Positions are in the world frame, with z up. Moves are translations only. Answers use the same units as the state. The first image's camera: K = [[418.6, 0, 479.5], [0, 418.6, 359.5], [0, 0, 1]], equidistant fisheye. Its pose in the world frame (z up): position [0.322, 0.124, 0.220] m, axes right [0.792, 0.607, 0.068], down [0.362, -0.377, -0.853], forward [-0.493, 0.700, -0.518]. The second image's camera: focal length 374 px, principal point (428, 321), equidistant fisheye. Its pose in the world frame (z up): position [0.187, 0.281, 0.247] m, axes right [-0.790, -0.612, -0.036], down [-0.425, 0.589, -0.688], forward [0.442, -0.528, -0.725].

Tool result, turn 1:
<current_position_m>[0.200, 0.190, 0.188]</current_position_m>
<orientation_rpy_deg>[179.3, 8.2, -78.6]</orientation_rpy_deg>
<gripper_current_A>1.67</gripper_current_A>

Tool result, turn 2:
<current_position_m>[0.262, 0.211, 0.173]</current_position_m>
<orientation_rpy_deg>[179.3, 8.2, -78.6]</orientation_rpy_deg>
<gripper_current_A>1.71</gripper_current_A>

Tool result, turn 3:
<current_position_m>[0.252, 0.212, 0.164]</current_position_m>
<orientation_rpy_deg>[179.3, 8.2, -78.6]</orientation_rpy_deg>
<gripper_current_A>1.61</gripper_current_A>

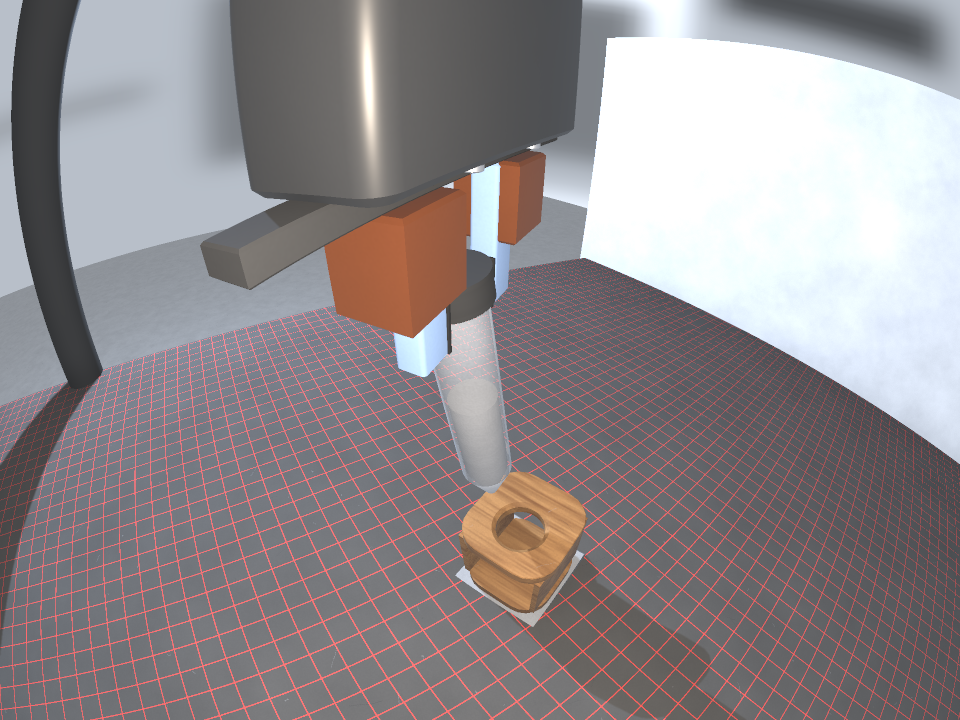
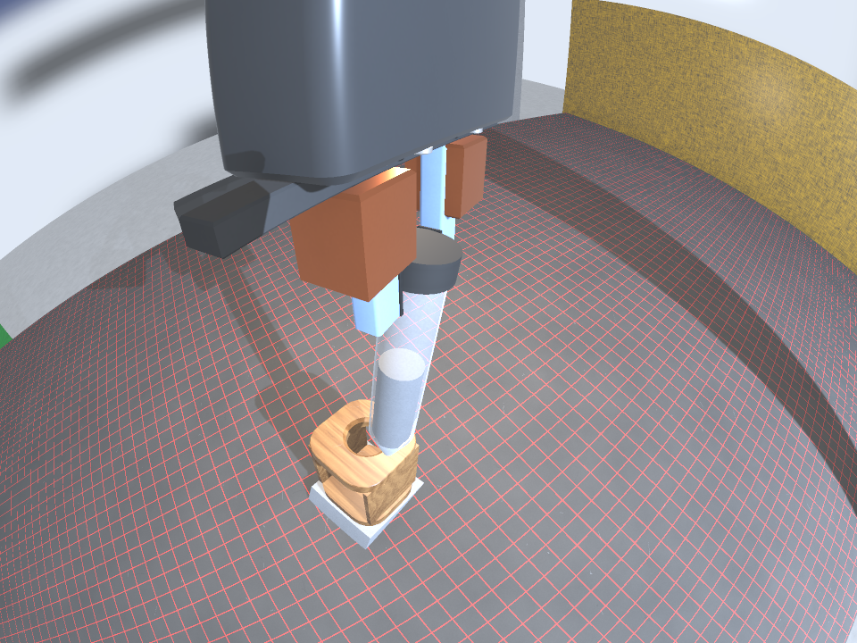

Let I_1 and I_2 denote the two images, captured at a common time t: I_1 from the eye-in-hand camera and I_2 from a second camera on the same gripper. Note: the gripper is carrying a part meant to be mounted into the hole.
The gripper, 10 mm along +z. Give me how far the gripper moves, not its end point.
[0.000, 0.000, 0.010]
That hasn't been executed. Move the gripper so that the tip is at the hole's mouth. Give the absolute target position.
[0.272, 0.210, 0.153]
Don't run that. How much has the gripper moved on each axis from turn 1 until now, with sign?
[0.052, 0.022, -0.024]
